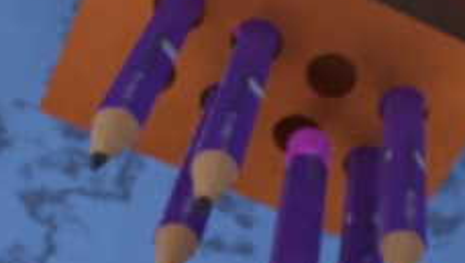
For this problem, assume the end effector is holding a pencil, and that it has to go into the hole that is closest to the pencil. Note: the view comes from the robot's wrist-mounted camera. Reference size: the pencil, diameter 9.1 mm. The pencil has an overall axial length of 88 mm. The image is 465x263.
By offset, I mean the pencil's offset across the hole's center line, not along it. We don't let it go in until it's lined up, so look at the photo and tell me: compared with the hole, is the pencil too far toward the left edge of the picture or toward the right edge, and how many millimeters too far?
Toward the right edge, 3.1 mm
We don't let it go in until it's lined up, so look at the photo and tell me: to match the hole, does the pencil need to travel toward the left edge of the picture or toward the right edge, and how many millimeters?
Toward the left edge, 3.1 mm
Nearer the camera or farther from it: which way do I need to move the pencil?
Farther from it.
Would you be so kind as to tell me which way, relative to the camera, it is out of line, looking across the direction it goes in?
Toward the camera
